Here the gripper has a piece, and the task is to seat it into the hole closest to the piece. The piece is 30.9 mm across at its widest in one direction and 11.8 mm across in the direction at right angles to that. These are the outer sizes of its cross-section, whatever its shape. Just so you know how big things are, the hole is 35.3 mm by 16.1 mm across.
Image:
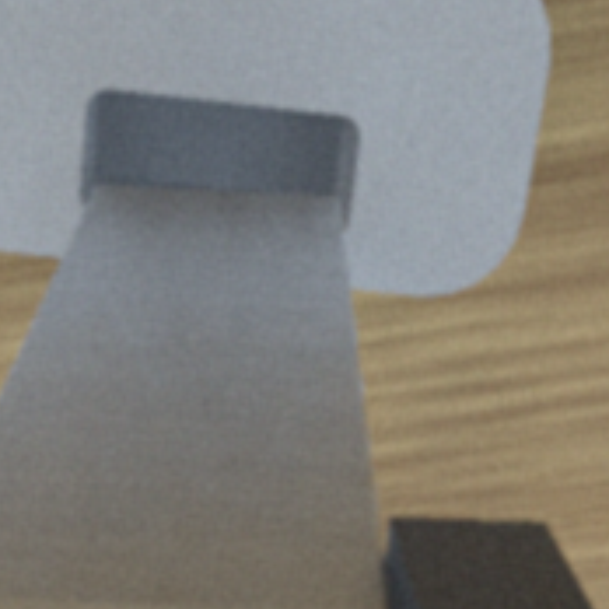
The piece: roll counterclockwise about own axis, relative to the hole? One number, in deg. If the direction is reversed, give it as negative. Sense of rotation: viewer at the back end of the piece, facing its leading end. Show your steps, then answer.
Across its leading end, its midline runs from [100, 230] to [330, 241]
Matched to the hole, that would run from [100, 222] to [329, 248]
So it's rolled about 4° counterclockwise
Answer: 4
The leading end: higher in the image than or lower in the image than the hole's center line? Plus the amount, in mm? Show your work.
Leading end at [215, 235], hole at [219, 166]
Gap along the axis ≈ 6.5 mm
Pushed straight in, it lands at [215, 225]
Its miss has a component of 59.5 px down in the image
Scale that way ≈ 7.82 px/mm
Offset = 59.5 / 7.82 = 7.6 mm
Answer: 7.6 mm lower
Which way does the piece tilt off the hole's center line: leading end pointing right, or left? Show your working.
Leading end at [215, 235]
50 mm back along its center line: [198, 345]
If it were straight, that would be at [213, 334]
The difference has a component of 15.4 px left
At about 9.75 px/mm, that's 15.4 / 9.75 = 1.6 mm
Its back end leans asin(1.6 / 50) = 2° that way, so its leading end points right
Answer: Right
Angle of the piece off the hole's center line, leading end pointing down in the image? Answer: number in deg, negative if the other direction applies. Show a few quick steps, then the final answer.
Leading end at [215, 235]
50 mm back along its center line: [198, 345]
If it were straight, that would be at [213, 334]
The difference has a component of 11.2 px down in the image
At about 9.57 px/mm, that's 11.2 / 9.57 = 1.2 mm
Its back end leans asin(1.2 / 50) = 1° that way, so its leading end points up in the image
Answer: -1
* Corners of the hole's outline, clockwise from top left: [87, 86], [363, 117], [346, 243], [77, 214]
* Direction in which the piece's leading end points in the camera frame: [0.03, -0.42, 0.91]
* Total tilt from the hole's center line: 2°
